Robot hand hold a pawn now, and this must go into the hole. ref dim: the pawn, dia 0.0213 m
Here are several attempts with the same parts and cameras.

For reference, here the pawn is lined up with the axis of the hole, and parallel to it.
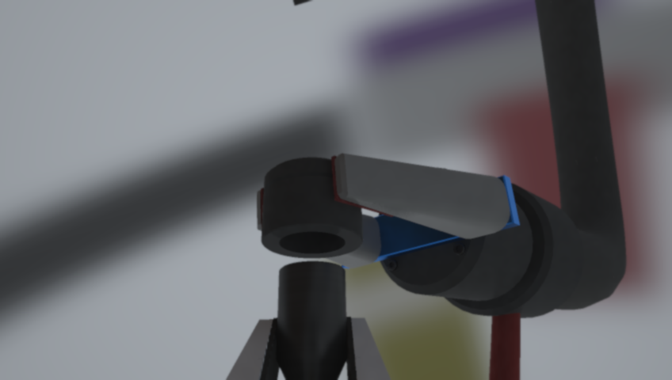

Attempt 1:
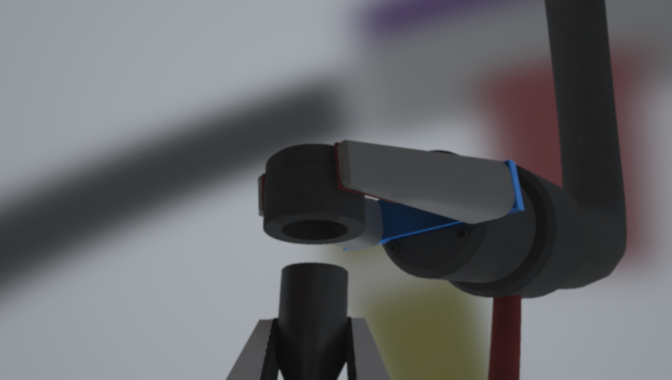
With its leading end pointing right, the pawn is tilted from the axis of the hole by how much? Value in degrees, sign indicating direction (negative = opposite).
3

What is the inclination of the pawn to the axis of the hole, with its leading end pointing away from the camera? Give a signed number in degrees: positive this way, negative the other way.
0

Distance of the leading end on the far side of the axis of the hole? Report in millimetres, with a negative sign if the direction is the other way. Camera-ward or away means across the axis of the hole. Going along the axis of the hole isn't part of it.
2.0
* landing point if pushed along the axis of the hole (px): (314, 232)

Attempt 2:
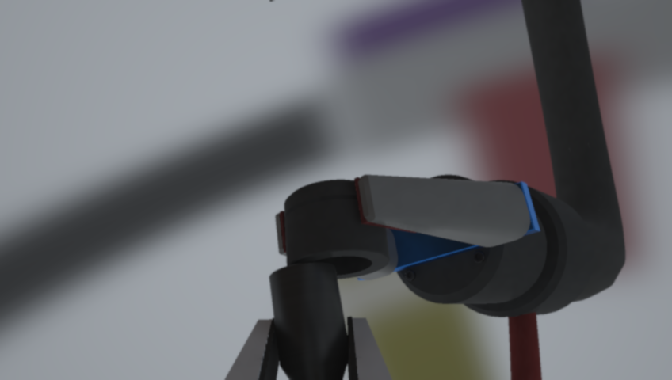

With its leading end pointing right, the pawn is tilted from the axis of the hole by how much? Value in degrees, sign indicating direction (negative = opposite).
-5

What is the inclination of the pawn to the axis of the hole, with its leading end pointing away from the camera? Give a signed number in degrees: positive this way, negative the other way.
-1

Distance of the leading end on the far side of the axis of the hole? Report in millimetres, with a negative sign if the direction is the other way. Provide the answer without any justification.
-1.3
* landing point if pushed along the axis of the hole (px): (302, 268)

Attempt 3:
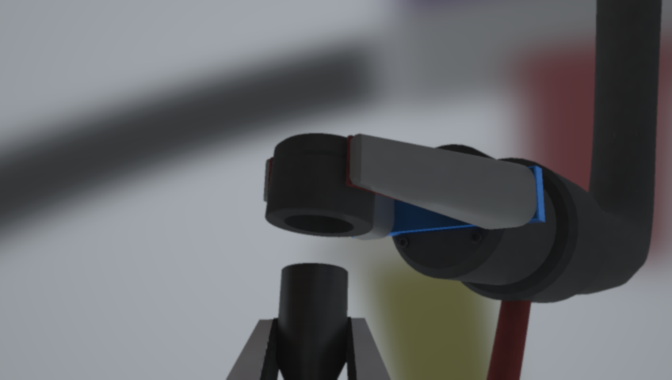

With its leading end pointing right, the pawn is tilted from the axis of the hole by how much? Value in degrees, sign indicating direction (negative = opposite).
-3

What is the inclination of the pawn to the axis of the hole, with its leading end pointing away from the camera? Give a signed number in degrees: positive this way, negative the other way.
4

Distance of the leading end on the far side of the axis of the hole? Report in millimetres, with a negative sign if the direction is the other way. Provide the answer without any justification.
9.5
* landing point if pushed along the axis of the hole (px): (319, 231)

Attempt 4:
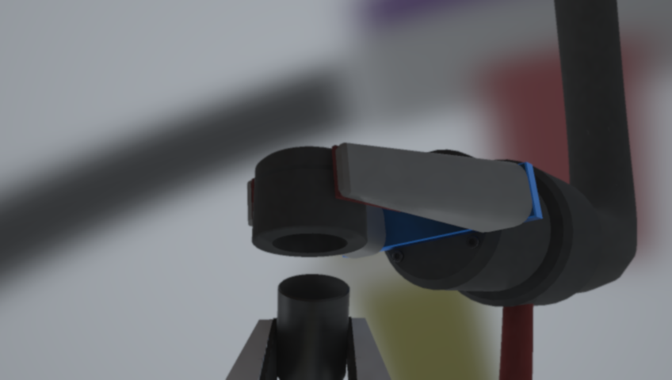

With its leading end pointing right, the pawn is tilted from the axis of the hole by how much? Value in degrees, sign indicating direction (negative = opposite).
2

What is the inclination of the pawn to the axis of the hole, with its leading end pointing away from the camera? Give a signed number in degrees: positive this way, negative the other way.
-32

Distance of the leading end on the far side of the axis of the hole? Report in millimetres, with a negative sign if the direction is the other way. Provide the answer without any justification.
6.9
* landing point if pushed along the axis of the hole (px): (313, 249)

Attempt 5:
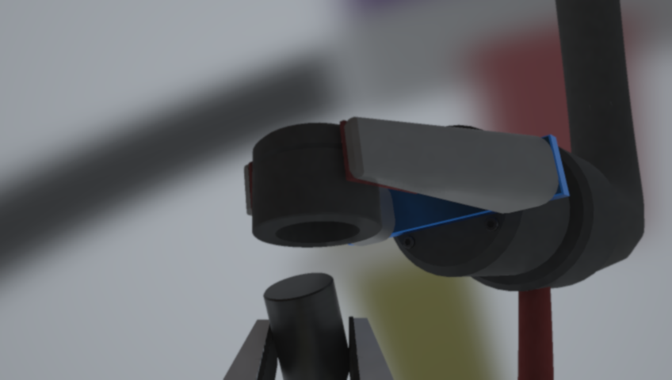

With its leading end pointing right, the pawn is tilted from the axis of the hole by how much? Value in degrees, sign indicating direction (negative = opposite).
-10

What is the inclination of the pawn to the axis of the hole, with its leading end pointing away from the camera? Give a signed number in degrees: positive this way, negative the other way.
-27

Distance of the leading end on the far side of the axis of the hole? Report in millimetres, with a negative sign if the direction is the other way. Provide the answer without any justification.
23.9
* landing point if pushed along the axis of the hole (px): (297, 253)

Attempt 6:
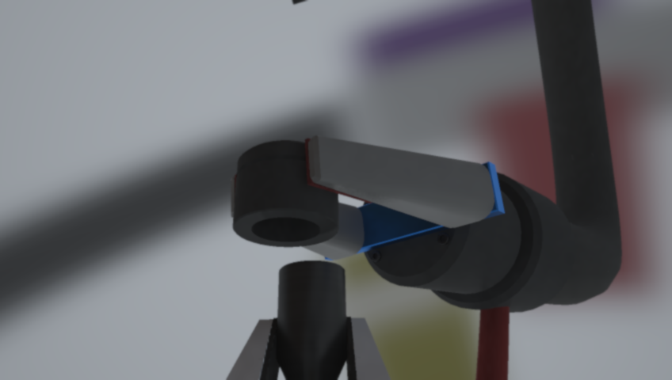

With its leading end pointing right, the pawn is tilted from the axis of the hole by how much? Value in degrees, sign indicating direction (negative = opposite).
0

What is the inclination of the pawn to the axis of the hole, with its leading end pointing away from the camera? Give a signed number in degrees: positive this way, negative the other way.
1

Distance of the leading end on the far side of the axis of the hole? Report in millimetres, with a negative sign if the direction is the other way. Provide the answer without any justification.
7.8
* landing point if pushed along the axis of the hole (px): (312, 239)

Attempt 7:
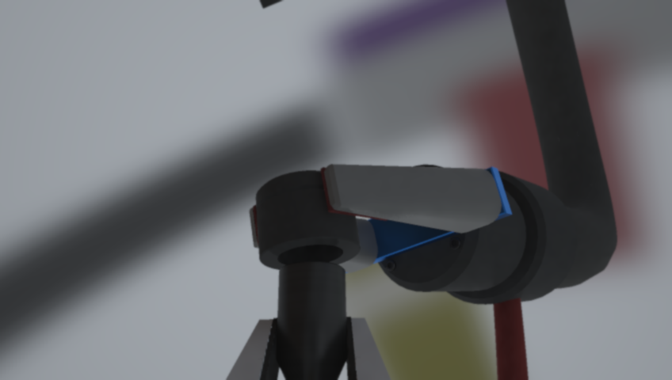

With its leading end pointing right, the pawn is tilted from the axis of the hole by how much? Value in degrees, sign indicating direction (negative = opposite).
6

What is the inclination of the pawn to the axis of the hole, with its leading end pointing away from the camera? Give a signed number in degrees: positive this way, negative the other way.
0

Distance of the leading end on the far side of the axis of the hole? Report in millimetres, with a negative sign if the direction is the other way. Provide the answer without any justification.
-2.2
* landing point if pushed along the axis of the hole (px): (310, 253)
